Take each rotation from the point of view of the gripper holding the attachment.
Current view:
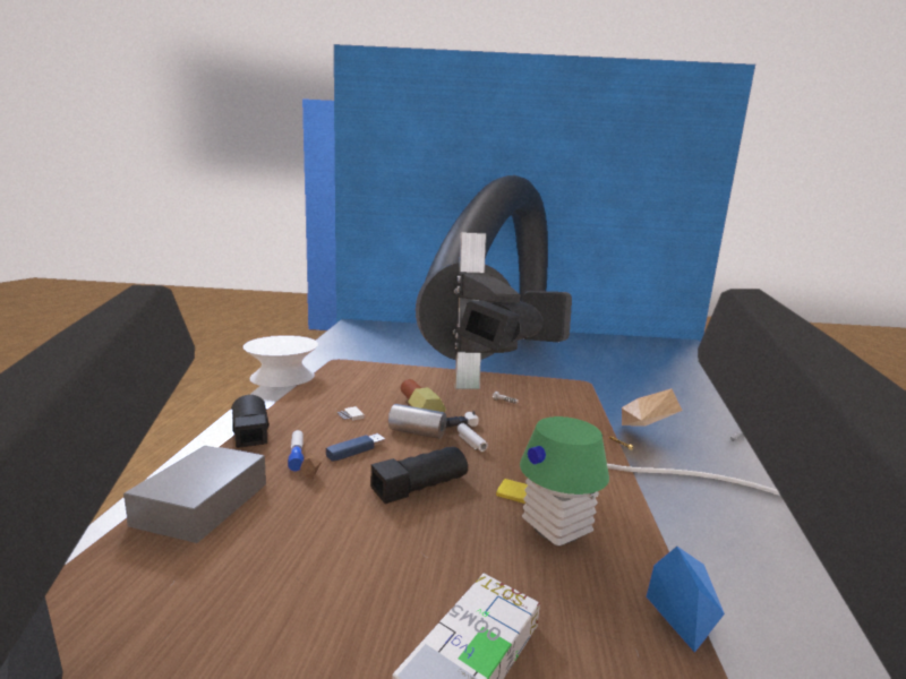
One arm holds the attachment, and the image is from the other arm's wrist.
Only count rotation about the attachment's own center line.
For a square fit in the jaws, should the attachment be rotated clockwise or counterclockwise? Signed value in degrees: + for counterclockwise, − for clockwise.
-17.2
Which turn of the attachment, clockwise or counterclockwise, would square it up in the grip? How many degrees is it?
Clockwise, 17.2°
